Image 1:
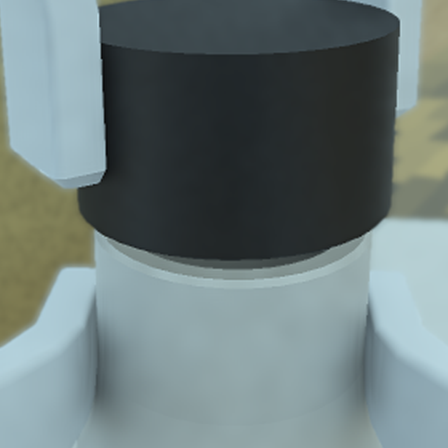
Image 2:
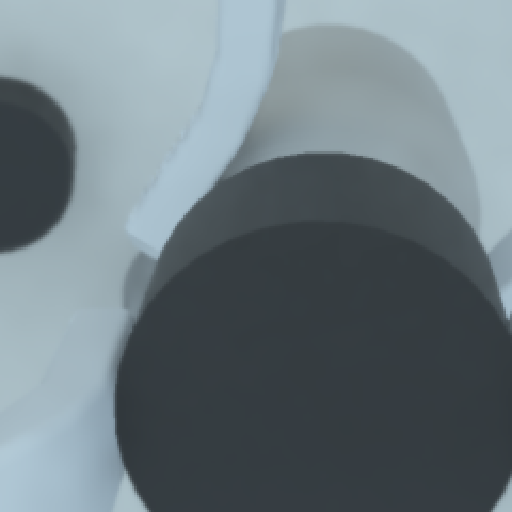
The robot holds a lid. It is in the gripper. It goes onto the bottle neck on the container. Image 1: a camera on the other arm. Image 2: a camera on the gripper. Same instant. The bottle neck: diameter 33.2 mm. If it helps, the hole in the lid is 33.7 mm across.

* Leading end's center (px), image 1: (234, 197)
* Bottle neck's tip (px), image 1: (233, 216)
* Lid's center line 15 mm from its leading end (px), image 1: (234, 74)
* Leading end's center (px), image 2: (324, 319)
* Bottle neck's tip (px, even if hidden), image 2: (325, 311)
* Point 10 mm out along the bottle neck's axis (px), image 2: (324, 346)
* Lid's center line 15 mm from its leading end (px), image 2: (321, 383)
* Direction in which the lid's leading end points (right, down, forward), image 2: [-0.01, -0.26, 0.96]
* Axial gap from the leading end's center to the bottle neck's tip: 3 mm
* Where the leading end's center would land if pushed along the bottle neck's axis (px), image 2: (324, 311)
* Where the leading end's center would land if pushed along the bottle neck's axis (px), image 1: (234, 216)
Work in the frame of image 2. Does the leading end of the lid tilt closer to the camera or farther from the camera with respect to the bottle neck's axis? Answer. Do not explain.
Closer
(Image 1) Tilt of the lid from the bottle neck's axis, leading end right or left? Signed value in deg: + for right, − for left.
1
